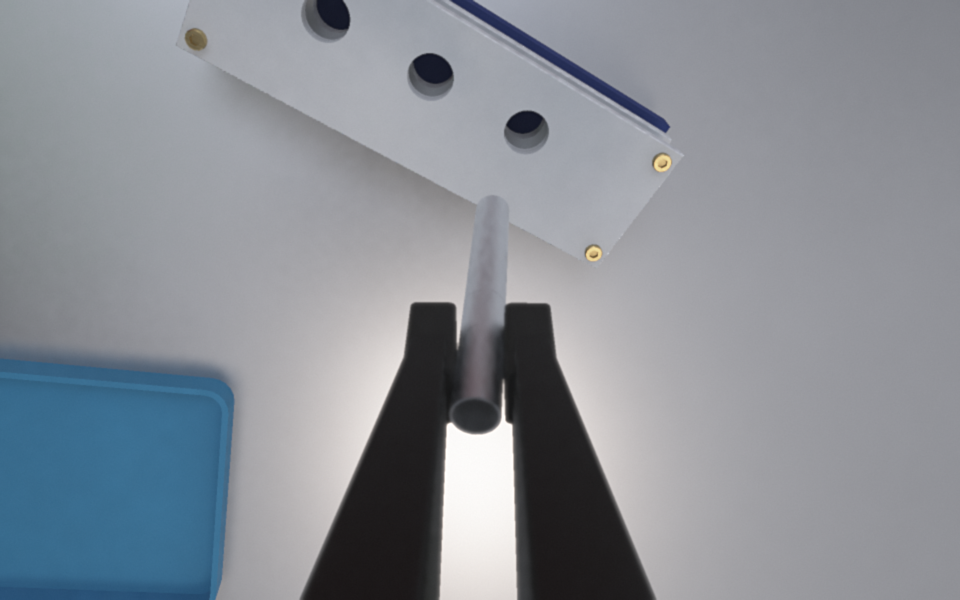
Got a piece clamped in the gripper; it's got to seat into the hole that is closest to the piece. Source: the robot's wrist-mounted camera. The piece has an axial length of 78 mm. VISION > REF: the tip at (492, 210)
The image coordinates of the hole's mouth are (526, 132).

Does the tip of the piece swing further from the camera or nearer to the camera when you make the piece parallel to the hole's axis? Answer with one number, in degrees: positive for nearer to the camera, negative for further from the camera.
-1.5
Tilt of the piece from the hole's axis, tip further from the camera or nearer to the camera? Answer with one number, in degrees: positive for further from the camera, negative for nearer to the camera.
-1.5
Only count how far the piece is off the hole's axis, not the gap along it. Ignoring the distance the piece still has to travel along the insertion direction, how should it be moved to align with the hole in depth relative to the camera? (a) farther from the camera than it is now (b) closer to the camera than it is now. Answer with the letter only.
b
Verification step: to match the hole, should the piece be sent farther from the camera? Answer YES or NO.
NO
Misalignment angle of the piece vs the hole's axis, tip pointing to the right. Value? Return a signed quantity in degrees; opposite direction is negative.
+3.0
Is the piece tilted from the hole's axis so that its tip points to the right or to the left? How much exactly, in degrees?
3.0 degrees right
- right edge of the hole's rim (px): (548, 130)
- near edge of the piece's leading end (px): (490, 195)
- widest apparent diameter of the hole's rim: 45 px
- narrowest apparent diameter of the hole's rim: 43 px
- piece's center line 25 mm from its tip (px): (488, 257)
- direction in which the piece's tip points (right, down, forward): [0.06, -0.56, 0.83]
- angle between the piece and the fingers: 6.0 degrees
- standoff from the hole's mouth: 57.1 mm
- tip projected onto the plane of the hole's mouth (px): (490, 140)
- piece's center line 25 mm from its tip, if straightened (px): (493, 254)
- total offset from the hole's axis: 12.4 mm
